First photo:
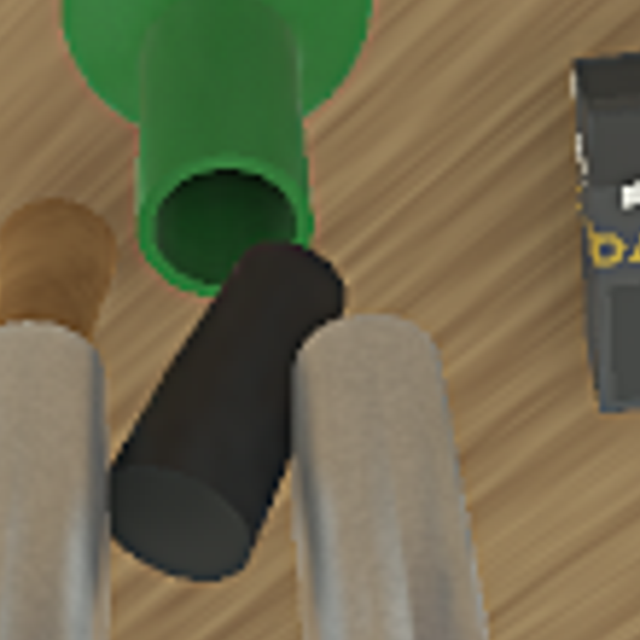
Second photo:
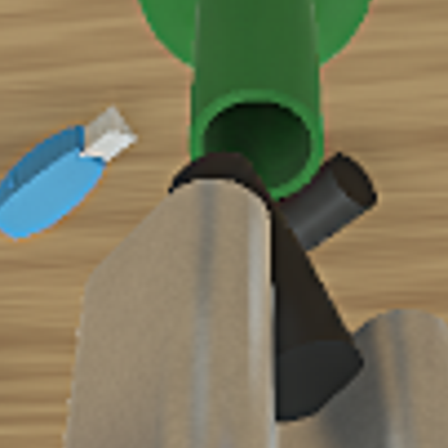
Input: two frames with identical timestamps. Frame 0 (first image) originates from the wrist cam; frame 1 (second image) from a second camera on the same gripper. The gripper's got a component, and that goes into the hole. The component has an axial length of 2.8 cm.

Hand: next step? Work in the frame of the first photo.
Tilt the component's tail end 22° right and 4° to the near side, pivoting on its leading end. Move the component 5.4 mm left and 1.2 mm to the far side. Then slide it straight in.
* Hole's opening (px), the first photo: [225, 228]
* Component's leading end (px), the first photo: [291, 285]
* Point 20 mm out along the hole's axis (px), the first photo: [231, 375]
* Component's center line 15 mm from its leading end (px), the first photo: [230, 408]
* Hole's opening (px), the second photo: [256, 146]
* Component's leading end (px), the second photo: [211, 184]
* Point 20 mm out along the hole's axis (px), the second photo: [257, 258]
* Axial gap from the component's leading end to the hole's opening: 10.3 mm
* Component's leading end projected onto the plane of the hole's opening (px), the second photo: [213, 130]
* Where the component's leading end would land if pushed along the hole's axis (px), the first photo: [285, 214]
